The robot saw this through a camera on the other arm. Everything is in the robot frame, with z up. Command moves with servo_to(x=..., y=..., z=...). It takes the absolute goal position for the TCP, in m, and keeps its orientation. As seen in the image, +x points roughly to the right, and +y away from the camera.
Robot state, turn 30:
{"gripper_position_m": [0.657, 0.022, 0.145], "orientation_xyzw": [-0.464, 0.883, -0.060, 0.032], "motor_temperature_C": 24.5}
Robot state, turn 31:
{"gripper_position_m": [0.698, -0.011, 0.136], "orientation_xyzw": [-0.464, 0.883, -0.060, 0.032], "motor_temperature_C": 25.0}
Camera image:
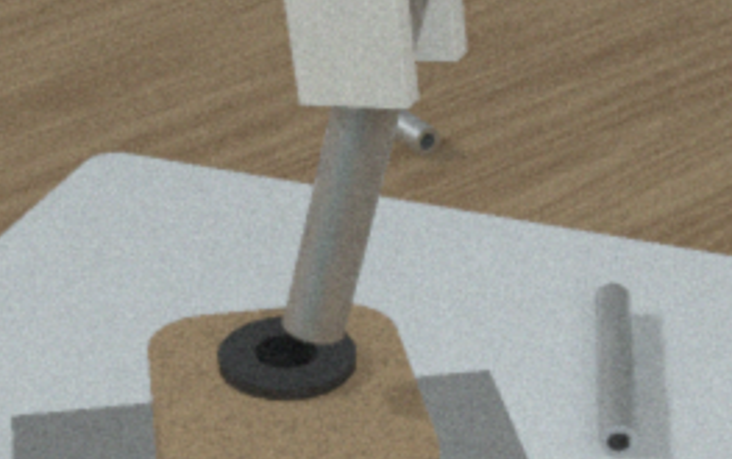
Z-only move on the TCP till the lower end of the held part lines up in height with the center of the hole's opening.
servo_to(x=0.698, y=-0.011, z=0.128)

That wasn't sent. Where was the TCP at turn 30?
[0.657, 0.022, 0.145]
